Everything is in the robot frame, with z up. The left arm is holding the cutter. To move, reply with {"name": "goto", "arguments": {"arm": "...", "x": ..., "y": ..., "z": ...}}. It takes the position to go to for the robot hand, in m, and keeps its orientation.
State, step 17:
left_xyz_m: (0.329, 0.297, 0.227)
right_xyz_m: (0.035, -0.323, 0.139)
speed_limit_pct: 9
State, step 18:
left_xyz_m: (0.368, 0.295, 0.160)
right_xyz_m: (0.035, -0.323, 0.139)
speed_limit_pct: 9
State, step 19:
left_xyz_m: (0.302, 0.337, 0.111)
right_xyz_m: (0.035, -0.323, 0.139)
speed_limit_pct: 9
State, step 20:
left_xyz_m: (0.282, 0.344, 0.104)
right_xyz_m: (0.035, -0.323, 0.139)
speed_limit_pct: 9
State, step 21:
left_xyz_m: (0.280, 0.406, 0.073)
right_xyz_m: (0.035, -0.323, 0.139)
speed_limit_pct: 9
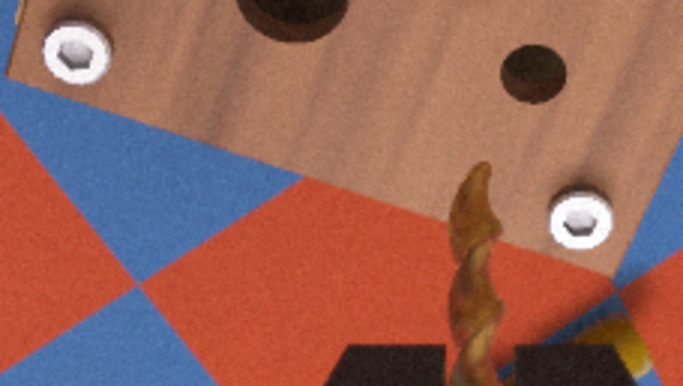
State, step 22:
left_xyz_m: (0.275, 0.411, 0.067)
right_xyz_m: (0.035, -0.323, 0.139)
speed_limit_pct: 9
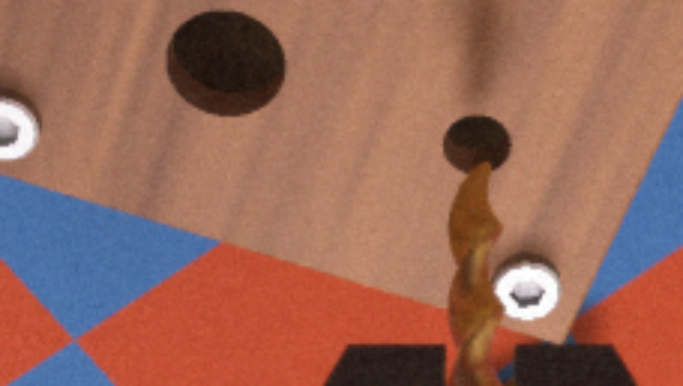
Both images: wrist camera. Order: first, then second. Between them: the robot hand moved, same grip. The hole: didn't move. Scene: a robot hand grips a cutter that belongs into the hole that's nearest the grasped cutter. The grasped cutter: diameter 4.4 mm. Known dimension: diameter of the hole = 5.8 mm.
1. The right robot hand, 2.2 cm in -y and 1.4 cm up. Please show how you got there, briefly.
Now at (0.035, -0.323, 0.139)
Move by (0.000, -0.022, 0.014)
x: 0.035 + 0.000 = 0.035
y: -0.323 - 0.022 = -0.345
z: 0.139 + 0.014 = 0.153
Answer: {"name": "goto", "arguments": {"arm": "right", "x": 0.035, "y": -0.345, "z": 0.153}}
